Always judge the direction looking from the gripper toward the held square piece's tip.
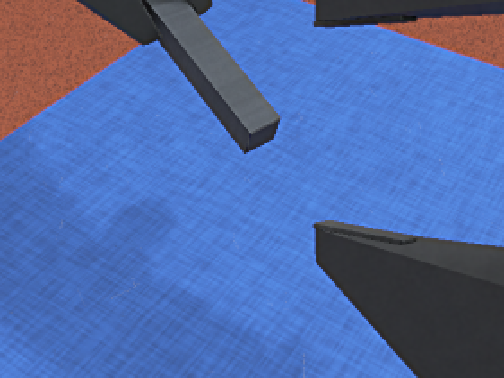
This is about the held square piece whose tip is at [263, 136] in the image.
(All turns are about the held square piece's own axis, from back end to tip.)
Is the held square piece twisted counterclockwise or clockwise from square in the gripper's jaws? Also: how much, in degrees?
15° counterclockwise
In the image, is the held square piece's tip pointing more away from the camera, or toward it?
toward
